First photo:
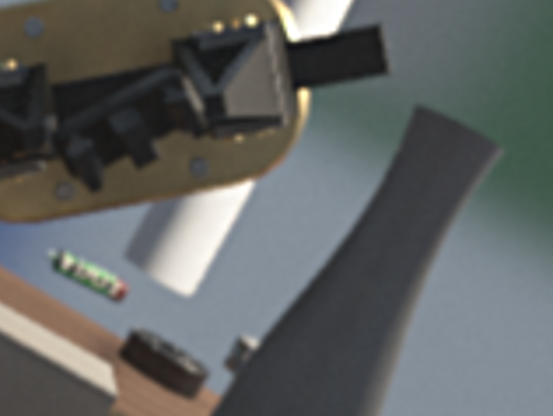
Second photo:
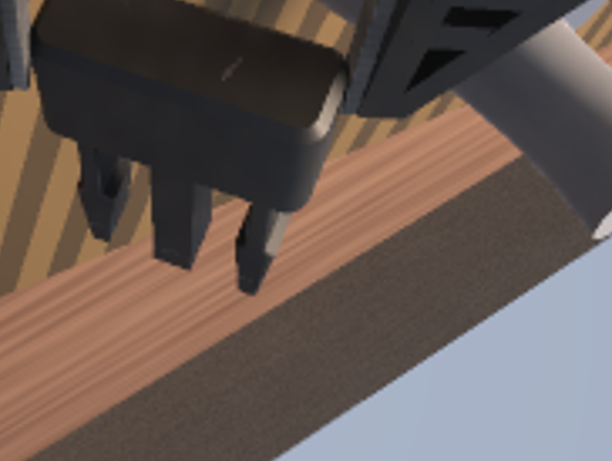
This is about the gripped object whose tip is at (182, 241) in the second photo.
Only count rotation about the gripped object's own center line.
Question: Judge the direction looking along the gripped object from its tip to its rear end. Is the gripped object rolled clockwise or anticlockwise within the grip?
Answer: anticlockwise

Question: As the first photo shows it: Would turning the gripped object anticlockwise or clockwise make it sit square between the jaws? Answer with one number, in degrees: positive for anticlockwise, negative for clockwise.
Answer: -17
